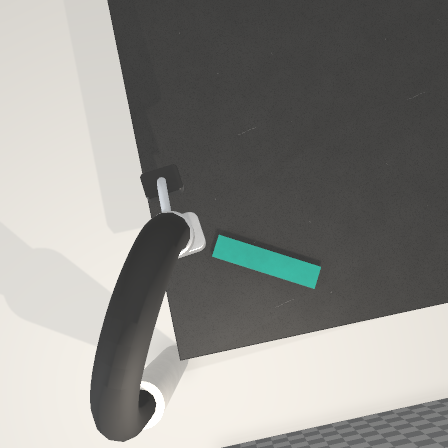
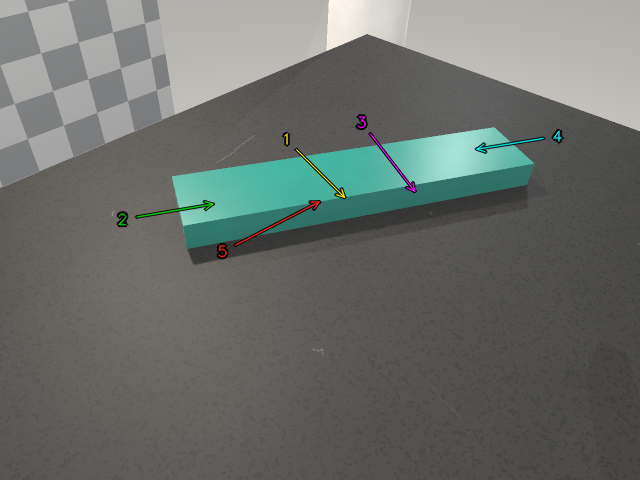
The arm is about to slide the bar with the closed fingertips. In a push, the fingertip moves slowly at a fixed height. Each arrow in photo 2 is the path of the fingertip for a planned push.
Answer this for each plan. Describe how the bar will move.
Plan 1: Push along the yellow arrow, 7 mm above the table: It slides, and turns counterclockwise by about 20° (seen from above).
